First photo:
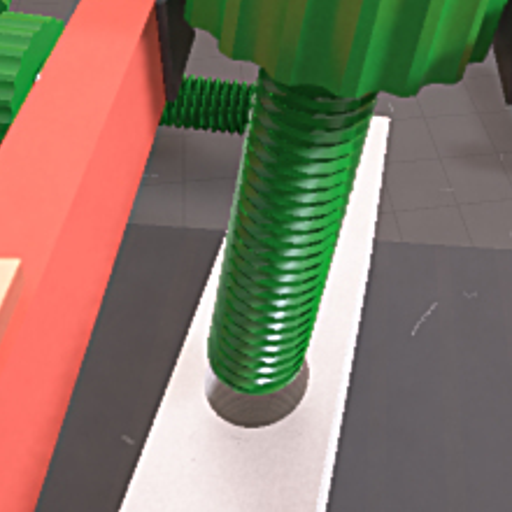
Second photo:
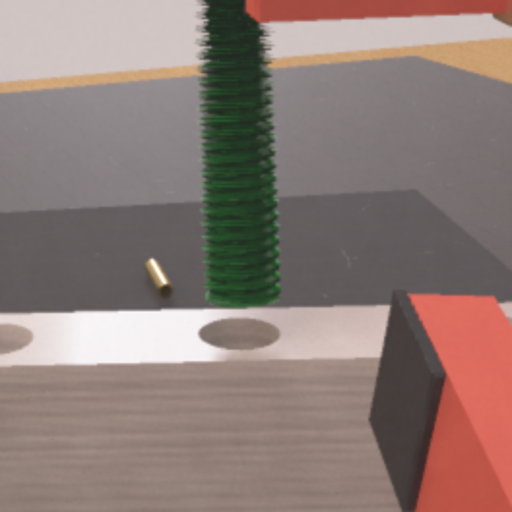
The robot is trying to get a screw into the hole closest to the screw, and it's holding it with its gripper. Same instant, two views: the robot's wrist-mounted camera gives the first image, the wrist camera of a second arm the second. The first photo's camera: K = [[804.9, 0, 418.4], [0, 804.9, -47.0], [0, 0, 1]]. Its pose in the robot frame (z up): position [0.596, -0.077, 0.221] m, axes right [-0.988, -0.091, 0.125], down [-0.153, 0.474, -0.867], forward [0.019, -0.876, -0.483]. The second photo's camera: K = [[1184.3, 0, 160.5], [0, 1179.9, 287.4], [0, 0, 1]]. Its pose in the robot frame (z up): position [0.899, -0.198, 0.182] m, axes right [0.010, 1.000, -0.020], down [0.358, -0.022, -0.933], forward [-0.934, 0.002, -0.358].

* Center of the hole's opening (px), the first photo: (257, 376)
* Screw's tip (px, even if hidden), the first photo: (256, 350)
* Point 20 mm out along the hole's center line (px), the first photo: (260, 312)
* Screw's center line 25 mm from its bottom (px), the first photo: (276, 264)
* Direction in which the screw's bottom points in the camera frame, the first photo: [-0.24, 0.86, 0.46]
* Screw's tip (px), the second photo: (242, 298)
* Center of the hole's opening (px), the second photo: (239, 333)
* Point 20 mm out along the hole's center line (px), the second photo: (239, 260)
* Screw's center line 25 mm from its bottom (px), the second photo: (239, 202)
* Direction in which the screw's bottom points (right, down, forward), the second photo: [0.05, 0.97, 0.25]
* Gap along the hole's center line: 9.7 mm
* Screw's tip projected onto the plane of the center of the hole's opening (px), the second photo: (242, 333)
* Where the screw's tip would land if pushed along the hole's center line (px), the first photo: (255, 380)
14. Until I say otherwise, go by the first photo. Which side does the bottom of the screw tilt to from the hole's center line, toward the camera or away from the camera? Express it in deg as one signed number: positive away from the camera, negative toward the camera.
-0.1
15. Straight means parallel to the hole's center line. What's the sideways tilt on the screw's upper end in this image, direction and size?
Right, 6.7°
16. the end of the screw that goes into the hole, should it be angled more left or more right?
right
